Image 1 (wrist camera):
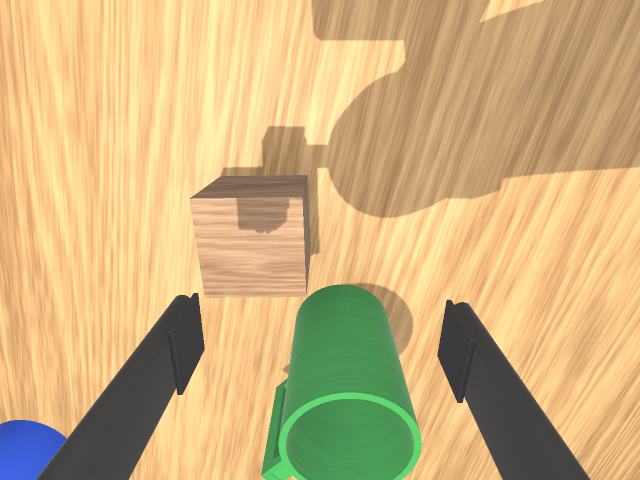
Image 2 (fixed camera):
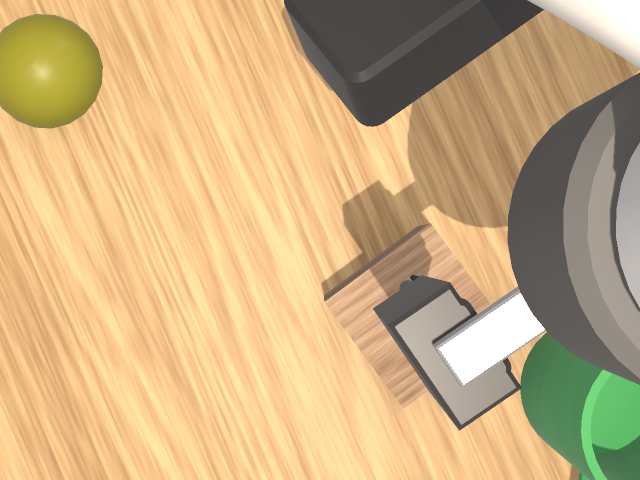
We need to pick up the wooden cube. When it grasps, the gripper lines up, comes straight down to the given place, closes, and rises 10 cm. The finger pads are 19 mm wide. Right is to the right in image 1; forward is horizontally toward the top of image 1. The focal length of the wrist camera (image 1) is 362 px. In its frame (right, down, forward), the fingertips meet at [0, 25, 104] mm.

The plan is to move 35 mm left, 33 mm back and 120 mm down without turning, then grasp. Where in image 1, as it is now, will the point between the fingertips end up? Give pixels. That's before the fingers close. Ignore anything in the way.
[268, 258]

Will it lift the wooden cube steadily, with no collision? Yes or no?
Yes

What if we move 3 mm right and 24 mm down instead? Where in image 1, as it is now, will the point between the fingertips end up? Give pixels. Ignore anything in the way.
[332, 285]

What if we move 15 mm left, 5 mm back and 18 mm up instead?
[261, 383]

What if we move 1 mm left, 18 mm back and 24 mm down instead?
[319, 328]

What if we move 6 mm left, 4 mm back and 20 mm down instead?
[303, 301]
